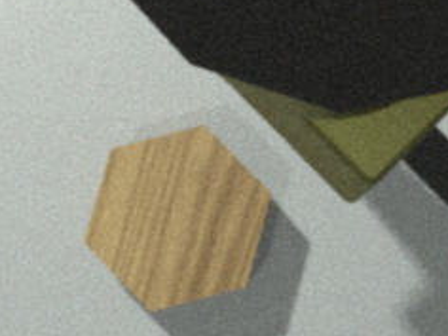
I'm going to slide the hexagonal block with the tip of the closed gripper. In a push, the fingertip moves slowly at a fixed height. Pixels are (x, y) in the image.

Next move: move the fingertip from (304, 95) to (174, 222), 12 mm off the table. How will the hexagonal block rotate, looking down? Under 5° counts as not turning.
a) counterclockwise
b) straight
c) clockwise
b
